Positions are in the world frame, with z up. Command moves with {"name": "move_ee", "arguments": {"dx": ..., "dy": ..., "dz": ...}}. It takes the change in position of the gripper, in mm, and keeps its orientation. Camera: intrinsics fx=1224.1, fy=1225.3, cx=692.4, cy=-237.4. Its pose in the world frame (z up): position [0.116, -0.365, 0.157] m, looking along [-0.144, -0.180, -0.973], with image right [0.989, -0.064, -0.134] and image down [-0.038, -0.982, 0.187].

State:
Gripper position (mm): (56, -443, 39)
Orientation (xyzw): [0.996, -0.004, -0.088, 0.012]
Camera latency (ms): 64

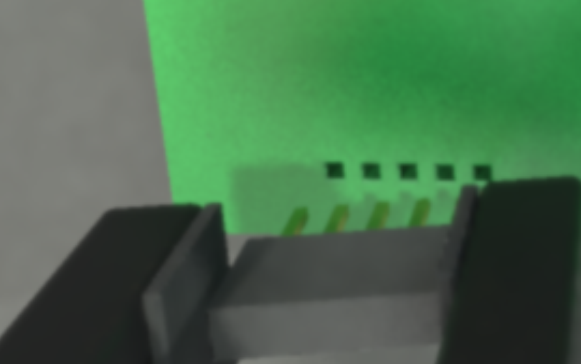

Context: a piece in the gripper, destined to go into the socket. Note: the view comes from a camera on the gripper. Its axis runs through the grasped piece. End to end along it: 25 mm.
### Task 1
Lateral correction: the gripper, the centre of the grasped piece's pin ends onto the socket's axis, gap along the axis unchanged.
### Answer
{"name": "move_ee", "arguments": {"dx": 1, "dy": 1, "dz": 0}}
